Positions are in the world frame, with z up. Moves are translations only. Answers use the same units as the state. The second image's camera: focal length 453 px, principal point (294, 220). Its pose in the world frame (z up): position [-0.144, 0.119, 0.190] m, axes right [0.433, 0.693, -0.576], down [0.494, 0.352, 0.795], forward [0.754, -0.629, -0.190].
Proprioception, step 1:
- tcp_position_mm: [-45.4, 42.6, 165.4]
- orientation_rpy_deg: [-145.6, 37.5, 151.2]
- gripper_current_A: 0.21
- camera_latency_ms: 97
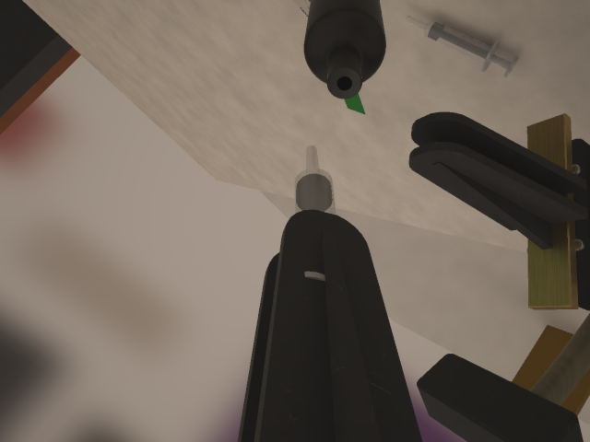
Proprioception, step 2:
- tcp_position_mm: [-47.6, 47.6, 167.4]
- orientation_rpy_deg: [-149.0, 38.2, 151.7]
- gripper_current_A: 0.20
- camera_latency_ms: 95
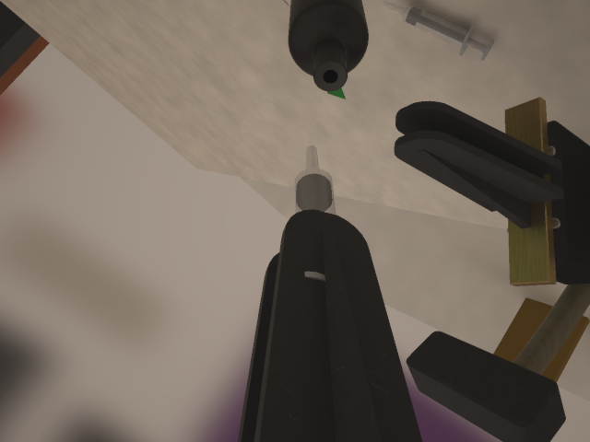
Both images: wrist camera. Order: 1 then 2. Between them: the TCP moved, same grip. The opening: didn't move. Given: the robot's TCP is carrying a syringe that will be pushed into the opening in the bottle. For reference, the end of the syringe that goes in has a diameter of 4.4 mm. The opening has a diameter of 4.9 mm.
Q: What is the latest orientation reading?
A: [-149.0, 38.2, 151.7]
